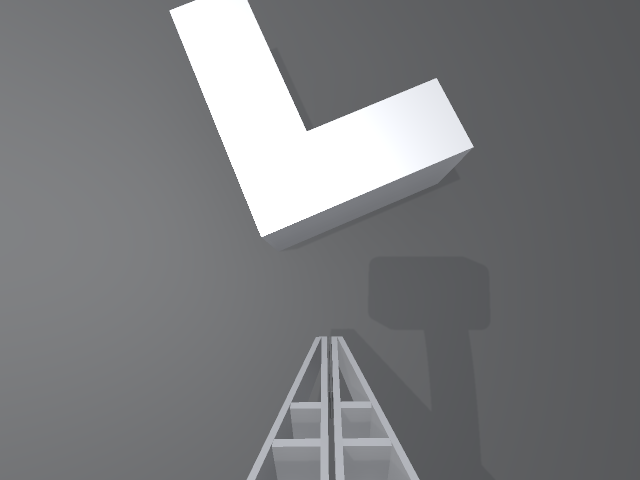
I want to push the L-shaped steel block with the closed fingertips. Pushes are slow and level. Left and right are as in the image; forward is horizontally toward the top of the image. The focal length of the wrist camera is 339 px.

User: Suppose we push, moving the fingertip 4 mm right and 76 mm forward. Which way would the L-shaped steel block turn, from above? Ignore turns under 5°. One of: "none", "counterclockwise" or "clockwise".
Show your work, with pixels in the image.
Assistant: The push goes from [329, 349] to [339, 127].
In the image, it goes mostly up.
The center of mass is at [301, 139].
The push's line passes right of the center of mass.
Pushing up, right of the center of mass, turns it counterclockwise.
Answer: counterclockwise
